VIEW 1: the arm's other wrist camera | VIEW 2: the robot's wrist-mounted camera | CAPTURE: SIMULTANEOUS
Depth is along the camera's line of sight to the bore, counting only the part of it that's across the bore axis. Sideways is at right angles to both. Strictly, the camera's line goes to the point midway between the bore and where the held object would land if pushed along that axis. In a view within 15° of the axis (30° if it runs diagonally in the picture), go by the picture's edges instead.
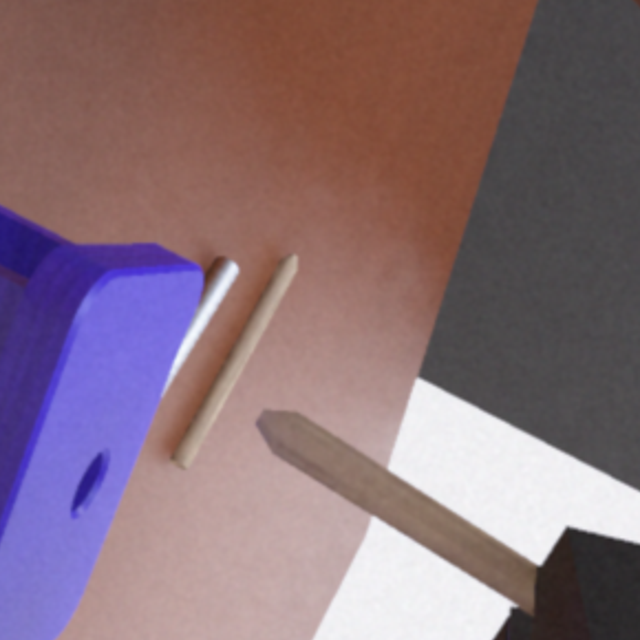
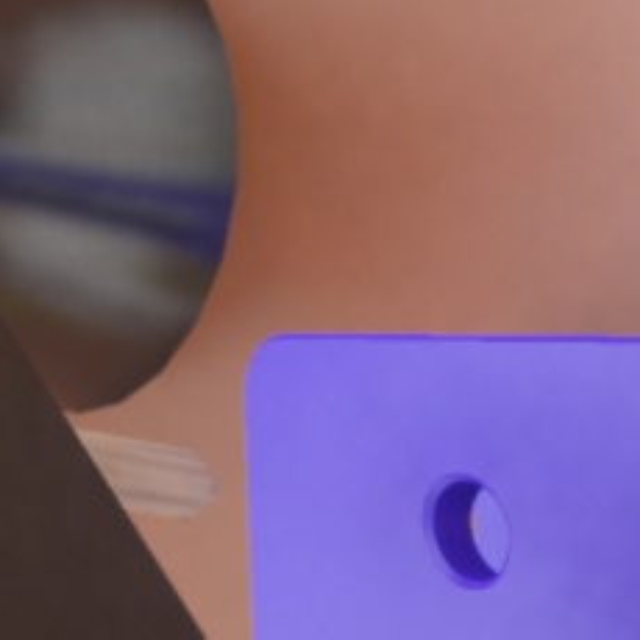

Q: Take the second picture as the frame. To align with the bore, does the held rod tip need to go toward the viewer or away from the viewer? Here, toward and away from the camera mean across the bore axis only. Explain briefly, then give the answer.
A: The second picture: tip at [210, 488], bore at [464, 530]
The first picture: tip at [259, 416], bore at [90, 483]
Let g be the gap along the axis, d the offset away from the second picture's camera, and s the offset downward in the second picture
s ≈ -2.5 mm
In the second picture it looks 14.9 mm out along the axis: 0.65 g + 0.76 d + 0.01 s = 14.9
In the first picture it looks 9.2 mm out along the axis: 0.97 g - 0.11 d - 0.23 s = 9.2
Solving: g = 10.1 mm, d = 11.0 mm
Answer: toward
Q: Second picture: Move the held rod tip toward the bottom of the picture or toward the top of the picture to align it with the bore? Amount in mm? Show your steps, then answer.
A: Tip at [210, 488], bore at [464, 530]
Gap along the axis ≈ 10.2 mm
Pushed straight in, it lands at [325, 488]
Its miss has a component of 44.0 px toward the top of the picture
Scale that way ≈ 17.31 px/mm
Offset = 44.0 / 17.31 = 2.5 mm
Answer: 2.5 mm down
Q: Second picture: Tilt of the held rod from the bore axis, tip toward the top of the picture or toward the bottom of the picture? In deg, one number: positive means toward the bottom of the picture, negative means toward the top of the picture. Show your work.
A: Tip at [210, 488]
10 mm back along its center line: [100, 468]
If it were straight, that would be at [85, 488]
The difference has a component of 19.0 px toward the top of the picture
At about 17.95 px/mm, that's 19.0 / 17.95 = 1.1 mm
Its rear end leans asin(1.1 / 10) = 6° that way, so its tip points toward the bottom of the picture
Answer: 6
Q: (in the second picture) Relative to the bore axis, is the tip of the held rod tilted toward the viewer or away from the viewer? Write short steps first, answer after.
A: If it were straight, the held rod would be seen about 48° from end-on
It's seen about 41° from end-on
Its rear end leans 48 - 41 = 7° toward the viewer, so its tip points away from the viewer
Answer: away
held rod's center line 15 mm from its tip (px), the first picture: [414, 514]
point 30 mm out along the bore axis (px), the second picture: [68, 538]
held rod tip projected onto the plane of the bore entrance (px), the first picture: [144, 358]
